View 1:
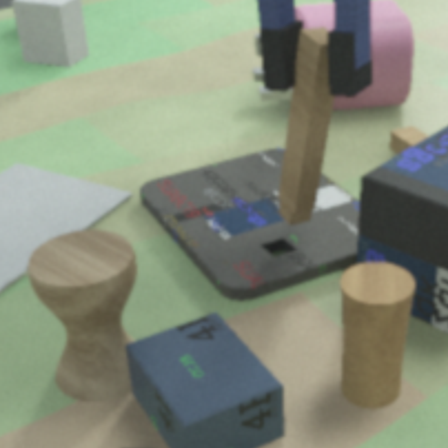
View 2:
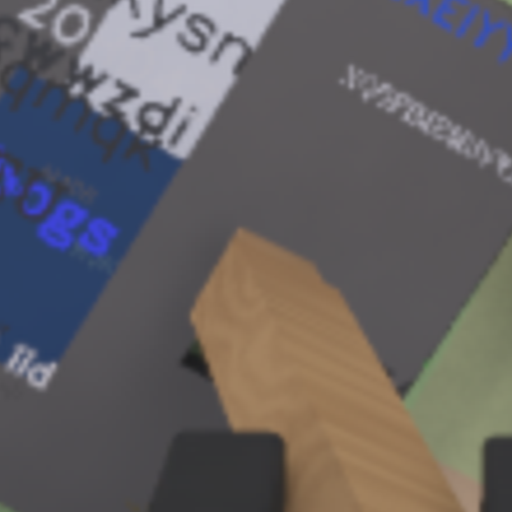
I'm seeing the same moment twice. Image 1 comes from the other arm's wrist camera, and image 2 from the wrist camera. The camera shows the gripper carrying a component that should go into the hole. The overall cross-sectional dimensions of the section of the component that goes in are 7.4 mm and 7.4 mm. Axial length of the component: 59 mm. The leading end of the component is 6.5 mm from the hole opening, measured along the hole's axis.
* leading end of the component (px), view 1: [294, 217]
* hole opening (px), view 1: [278, 247]
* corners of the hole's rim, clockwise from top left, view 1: [260, 244], [283, 237], [297, 249], [273, 257]
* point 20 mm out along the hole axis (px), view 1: [277, 190]
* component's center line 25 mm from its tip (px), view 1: [305, 147]
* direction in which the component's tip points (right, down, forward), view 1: [-0.10, 0.75, 0.65]
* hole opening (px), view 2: [244, 348]
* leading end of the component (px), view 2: [254, 281]
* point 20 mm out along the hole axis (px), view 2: [244, 440]
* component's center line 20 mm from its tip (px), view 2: [296, 369]
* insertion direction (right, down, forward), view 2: [-0.06, -0.24, 0.97]
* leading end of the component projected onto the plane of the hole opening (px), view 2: [254, 255]
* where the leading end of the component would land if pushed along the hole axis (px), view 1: [294, 235]
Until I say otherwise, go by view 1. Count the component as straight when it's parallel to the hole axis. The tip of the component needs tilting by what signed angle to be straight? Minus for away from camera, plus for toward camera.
+4°
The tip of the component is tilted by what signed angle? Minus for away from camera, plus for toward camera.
-4°
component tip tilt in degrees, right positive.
-7
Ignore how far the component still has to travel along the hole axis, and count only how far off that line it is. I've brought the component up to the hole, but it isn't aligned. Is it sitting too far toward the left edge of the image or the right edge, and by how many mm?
The right edge, 5.1 mm
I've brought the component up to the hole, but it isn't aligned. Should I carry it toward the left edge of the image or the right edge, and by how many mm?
The left edge, 5.1 mm
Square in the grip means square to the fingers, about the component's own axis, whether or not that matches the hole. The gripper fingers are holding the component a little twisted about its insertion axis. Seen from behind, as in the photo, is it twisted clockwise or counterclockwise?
Clockwise
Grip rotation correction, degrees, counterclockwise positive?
+31°
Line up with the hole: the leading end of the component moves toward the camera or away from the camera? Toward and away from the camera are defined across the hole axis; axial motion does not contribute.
toward
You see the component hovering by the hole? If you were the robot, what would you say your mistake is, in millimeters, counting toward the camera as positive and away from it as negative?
-7.0 mm
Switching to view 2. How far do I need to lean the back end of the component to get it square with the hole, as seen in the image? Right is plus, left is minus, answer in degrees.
-9°
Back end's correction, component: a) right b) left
b
